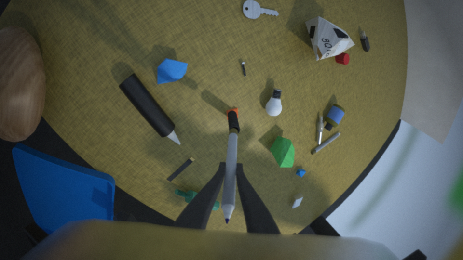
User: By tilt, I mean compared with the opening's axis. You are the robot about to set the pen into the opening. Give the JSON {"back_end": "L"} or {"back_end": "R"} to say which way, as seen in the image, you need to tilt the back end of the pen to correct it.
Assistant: {"back_end": "R"}

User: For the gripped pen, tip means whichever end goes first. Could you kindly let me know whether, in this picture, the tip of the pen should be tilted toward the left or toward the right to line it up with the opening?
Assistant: The tip should be tilted toward the left.

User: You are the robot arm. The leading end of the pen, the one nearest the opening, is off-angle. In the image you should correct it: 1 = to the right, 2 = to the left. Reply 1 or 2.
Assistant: 2

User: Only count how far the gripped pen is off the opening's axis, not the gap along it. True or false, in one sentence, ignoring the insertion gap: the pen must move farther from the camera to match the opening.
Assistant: True, it must move farther from the camera.
